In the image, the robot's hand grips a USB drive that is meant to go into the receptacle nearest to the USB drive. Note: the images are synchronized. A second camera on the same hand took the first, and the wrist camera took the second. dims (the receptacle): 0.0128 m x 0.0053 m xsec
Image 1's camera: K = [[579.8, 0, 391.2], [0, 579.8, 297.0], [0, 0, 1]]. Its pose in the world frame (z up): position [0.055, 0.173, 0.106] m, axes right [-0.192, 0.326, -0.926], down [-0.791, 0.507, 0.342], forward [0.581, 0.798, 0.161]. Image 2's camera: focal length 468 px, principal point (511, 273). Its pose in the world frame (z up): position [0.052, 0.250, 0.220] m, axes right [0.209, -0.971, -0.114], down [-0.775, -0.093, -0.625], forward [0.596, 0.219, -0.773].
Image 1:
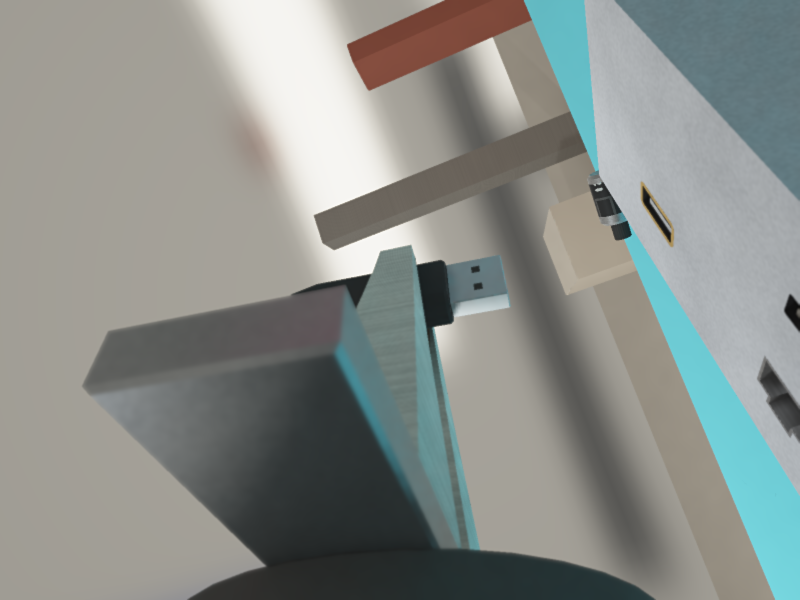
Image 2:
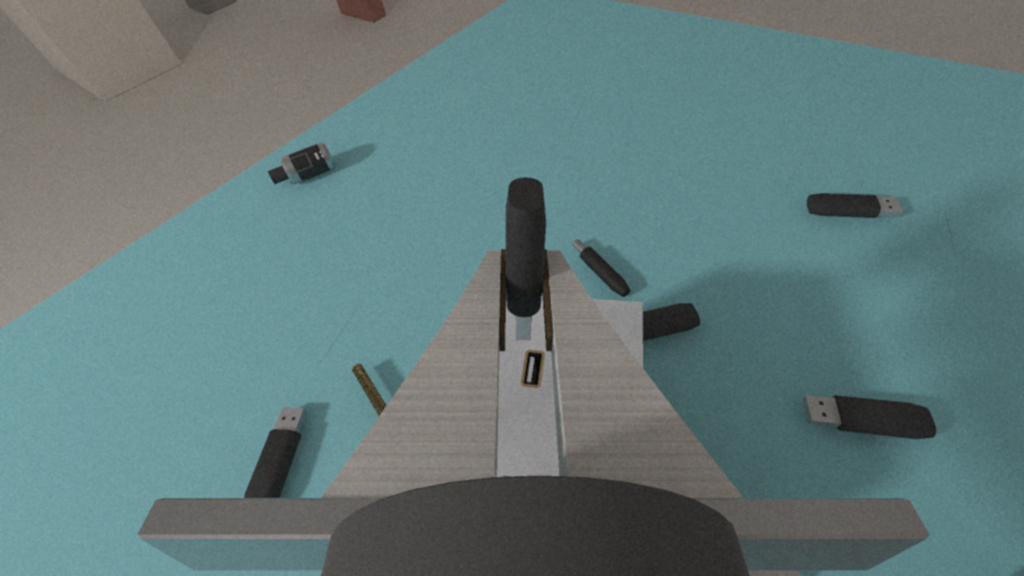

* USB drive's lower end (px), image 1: (505, 280)
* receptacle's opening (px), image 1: (656, 213)
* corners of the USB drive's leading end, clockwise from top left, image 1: (500, 254), (508, 292), (510, 307), (502, 269)
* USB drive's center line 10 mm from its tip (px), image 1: (458, 289)
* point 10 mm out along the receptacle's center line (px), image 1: (608, 231)
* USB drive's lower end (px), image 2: (522, 324)
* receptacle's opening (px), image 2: (532, 368)
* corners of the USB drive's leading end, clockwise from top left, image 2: (515, 309), (529, 309), (530, 340), (515, 340)
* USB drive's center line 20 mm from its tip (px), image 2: (524, 277)
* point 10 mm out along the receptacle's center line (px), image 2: (530, 354)
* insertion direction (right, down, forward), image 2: [0.11, 0.62, 0.77]
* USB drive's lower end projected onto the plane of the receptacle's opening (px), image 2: (531, 375)
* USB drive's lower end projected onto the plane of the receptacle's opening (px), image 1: (662, 223)
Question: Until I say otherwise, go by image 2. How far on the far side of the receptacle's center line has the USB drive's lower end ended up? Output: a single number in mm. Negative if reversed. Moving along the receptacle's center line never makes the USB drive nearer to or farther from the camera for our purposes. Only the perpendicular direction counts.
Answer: -2.6
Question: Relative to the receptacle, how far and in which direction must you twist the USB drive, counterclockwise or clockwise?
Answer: Twist it 10° clockwise.
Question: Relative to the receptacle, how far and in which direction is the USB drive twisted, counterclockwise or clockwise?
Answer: It's twisted 10° counterclockwise.
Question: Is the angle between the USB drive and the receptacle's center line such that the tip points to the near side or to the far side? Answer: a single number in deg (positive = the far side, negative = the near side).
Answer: -6
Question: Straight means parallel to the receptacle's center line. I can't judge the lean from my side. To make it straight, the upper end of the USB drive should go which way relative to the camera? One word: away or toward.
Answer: toward
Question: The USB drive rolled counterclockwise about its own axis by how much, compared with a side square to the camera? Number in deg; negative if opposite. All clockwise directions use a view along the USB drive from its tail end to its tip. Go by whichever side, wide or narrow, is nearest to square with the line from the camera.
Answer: 2
